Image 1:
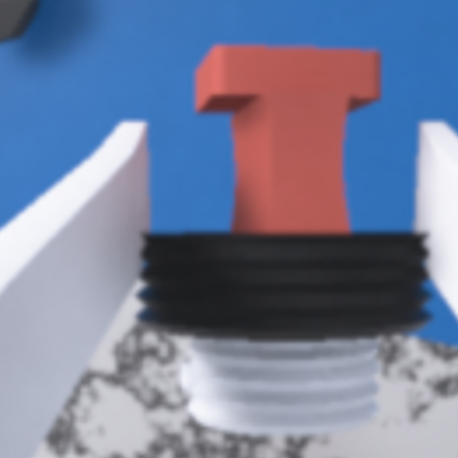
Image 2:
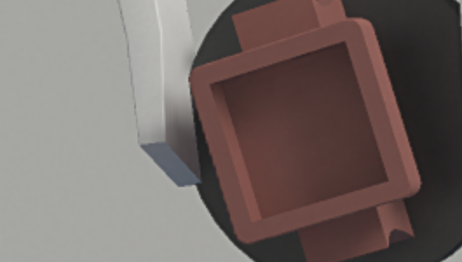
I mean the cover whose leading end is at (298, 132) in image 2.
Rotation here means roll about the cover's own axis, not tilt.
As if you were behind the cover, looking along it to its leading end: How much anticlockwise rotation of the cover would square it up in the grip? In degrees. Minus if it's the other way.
+10.0
